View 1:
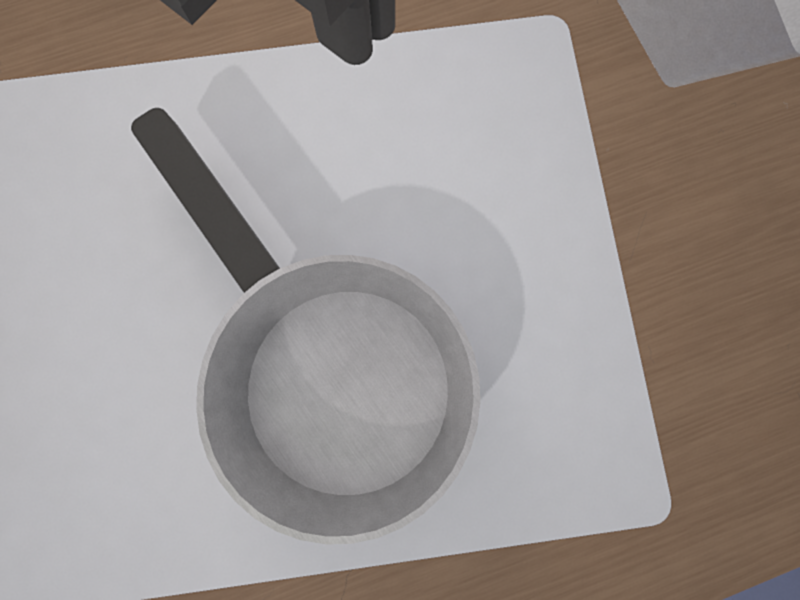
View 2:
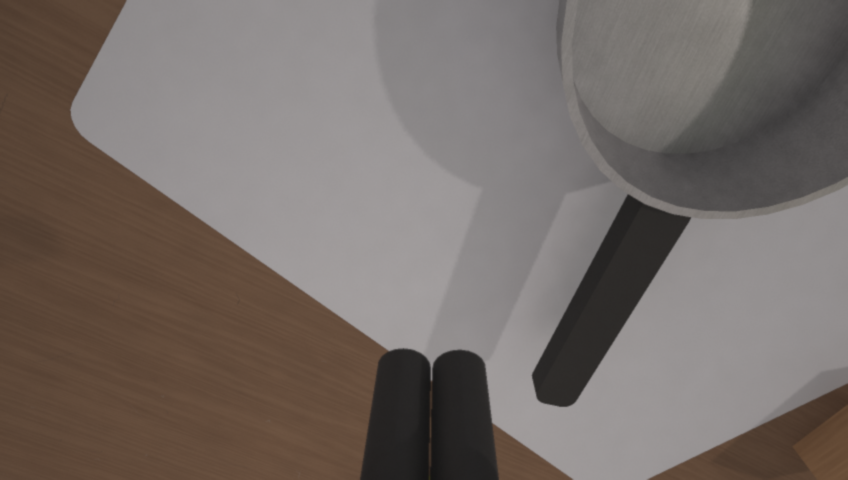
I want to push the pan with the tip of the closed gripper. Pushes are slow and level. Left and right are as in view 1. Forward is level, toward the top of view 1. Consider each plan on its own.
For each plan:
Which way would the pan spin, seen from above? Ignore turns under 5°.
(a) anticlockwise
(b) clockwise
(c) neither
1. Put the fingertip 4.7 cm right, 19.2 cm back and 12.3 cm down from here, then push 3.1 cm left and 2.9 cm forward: c
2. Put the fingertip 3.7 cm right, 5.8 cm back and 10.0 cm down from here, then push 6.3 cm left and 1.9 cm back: a
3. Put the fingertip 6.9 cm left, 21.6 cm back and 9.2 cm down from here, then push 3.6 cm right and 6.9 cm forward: c
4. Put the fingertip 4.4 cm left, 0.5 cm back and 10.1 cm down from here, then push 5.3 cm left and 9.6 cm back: a
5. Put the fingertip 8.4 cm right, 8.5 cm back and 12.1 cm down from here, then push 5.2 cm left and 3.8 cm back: b
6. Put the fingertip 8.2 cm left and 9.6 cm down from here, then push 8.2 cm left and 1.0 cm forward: a
